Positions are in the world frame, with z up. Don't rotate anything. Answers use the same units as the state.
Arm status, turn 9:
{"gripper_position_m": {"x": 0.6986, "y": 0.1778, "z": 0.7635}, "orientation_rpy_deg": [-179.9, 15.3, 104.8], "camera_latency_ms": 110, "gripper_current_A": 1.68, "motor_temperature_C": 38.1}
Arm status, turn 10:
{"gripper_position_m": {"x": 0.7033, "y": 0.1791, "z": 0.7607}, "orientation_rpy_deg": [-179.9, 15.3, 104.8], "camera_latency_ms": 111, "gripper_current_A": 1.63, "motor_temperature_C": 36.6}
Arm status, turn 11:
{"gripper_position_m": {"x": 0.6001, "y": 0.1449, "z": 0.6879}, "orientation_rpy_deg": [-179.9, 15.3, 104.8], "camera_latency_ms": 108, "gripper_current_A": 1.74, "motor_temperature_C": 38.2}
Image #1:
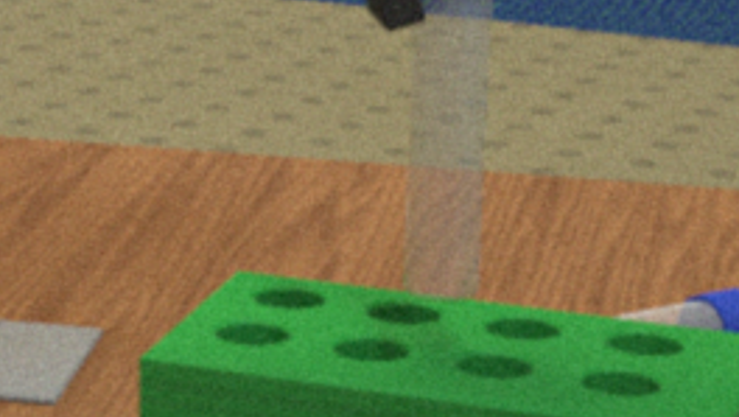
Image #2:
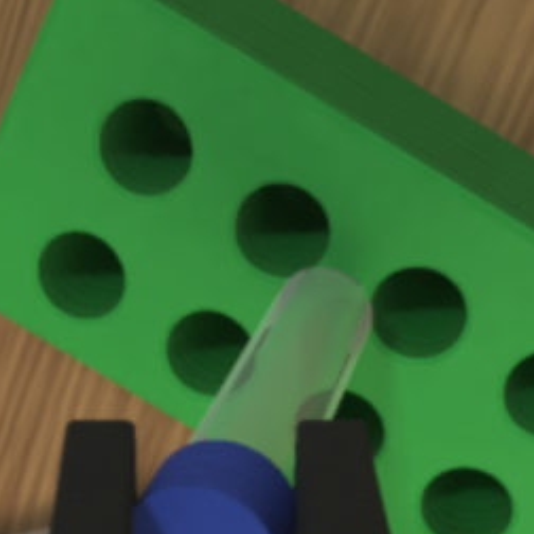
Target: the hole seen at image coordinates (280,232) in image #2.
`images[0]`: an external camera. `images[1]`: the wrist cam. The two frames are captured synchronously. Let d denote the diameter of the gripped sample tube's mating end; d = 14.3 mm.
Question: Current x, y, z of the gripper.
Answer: {"x": 0.6001, "y": 0.1449, "z": 0.6879}
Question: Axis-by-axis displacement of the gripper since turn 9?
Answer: {"x": -0.0985, "y": -0.0329, "z": -0.0756}
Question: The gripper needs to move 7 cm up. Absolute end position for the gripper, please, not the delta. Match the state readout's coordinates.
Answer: {"x": 0.6001, "y": 0.1449, "z": 0.7579}
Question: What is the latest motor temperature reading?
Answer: 38.2 C
